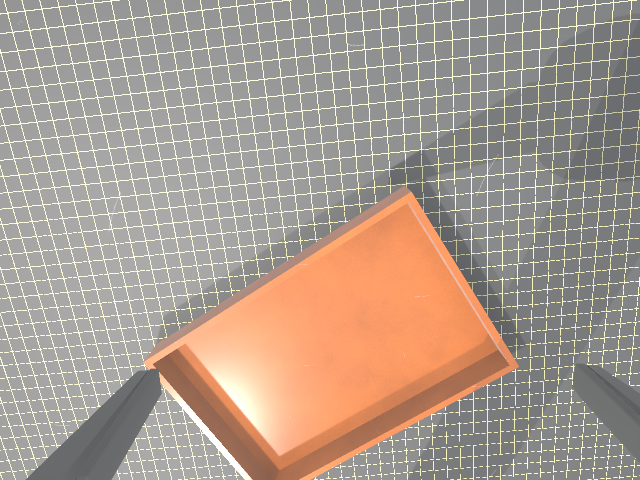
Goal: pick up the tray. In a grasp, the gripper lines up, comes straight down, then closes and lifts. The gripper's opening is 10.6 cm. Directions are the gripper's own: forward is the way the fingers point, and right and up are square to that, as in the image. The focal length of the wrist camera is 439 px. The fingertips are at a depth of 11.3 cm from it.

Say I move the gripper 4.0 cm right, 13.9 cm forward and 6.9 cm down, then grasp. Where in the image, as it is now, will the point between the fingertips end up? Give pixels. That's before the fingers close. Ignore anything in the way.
(409, 345)

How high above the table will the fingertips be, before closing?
1.1 cm

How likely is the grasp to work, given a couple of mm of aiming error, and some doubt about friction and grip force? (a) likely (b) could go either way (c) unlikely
c
